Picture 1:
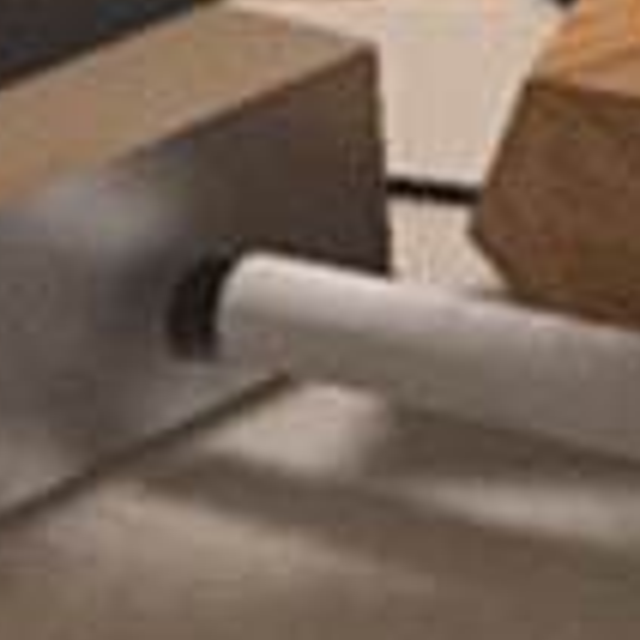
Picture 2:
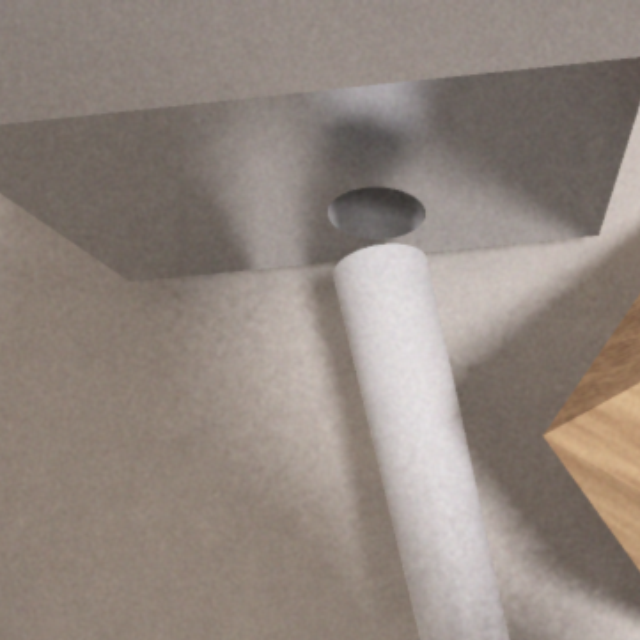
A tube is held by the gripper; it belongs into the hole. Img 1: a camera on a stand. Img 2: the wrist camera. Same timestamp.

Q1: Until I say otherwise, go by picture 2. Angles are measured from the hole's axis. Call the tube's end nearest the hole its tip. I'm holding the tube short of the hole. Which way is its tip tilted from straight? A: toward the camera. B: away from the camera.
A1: B

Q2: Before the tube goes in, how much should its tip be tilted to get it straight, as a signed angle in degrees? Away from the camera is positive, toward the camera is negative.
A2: -2°

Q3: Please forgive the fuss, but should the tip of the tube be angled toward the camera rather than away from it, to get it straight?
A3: Yes

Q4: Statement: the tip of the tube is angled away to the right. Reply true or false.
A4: false

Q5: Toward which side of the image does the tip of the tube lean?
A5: Left

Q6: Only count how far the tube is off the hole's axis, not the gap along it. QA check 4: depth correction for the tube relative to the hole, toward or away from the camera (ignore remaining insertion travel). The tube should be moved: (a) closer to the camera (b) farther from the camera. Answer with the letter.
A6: b
